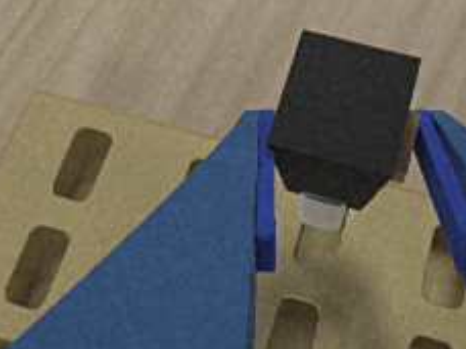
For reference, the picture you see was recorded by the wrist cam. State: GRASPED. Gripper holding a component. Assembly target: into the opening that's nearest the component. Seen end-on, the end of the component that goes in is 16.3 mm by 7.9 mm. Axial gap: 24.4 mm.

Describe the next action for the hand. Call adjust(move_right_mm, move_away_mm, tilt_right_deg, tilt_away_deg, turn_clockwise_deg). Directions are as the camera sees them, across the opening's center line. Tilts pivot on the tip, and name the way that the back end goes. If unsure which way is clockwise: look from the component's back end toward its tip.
adjust(0.1, -0.2, 0, 0, 0)
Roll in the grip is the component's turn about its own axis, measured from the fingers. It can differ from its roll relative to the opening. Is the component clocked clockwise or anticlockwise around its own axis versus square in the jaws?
Clockwise
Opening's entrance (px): (321, 229)
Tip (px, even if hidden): (328, 187)
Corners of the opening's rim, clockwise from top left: (312, 188), (350, 198), (331, 273), (291, 261)
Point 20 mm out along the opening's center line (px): (327, 197)
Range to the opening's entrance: 15.7 cm
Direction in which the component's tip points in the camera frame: [0.00, 0.42, 0.91]
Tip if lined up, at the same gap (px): (329, 188)
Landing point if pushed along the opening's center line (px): (321, 228)
